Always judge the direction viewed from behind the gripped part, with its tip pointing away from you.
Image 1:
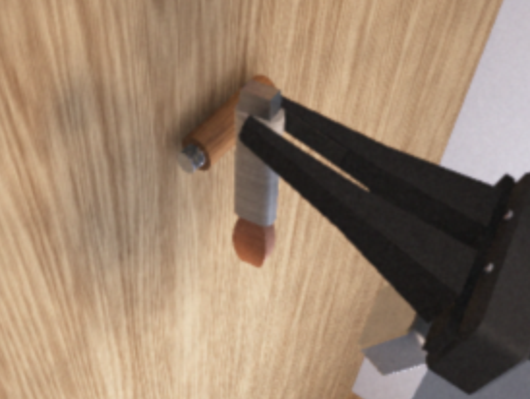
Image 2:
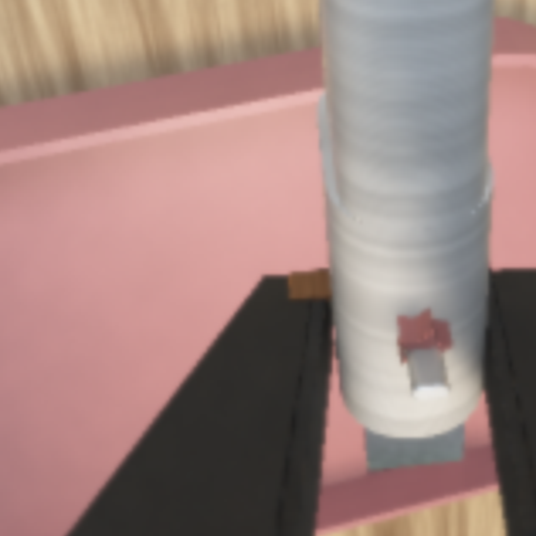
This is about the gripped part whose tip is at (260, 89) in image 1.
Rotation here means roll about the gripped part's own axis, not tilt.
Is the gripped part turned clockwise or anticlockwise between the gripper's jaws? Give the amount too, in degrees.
Anticlockwise, 6 degrees
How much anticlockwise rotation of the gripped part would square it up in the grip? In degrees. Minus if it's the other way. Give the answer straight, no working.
-6
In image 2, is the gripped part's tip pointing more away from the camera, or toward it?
Away
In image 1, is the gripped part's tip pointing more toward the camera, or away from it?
Toward
